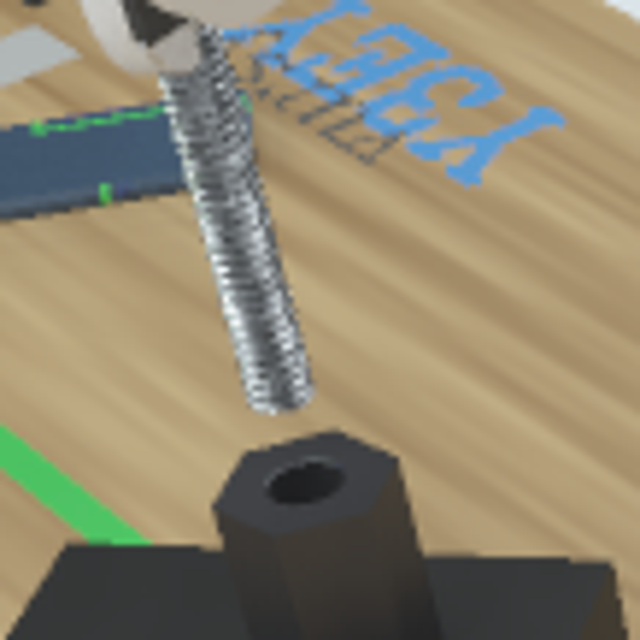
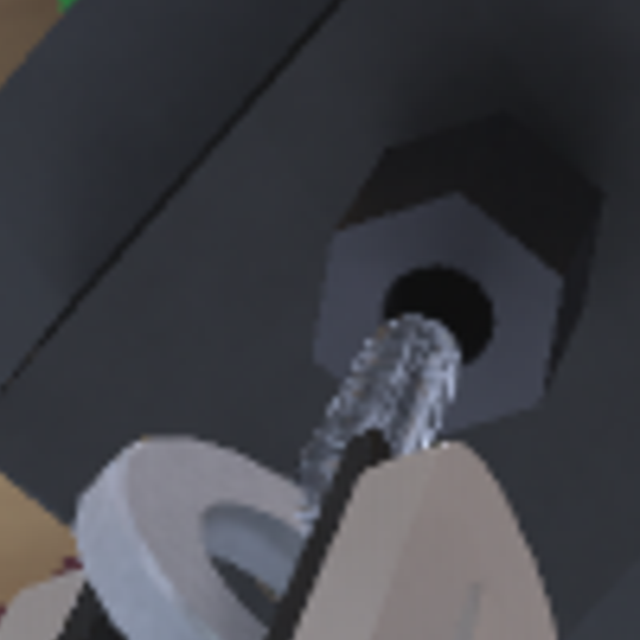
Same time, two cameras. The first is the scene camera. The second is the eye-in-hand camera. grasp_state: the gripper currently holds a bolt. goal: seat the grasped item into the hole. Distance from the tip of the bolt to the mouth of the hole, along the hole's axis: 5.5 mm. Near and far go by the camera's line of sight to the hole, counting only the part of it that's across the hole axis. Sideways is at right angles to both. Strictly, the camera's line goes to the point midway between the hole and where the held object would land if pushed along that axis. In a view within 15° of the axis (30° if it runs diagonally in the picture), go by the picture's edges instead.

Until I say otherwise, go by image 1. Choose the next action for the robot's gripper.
It's lined up and straight, so push it straight in.
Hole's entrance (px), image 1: (305, 481)
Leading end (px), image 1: (283, 398)
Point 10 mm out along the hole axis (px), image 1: (264, 329)
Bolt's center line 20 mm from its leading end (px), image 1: (194, 70)
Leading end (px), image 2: (414, 360)
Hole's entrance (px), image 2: (437, 318)
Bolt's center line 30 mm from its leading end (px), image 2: (268, 629)
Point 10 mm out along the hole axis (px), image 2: (396, 395)
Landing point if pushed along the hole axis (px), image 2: (436, 318)
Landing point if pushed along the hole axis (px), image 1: (305, 481)
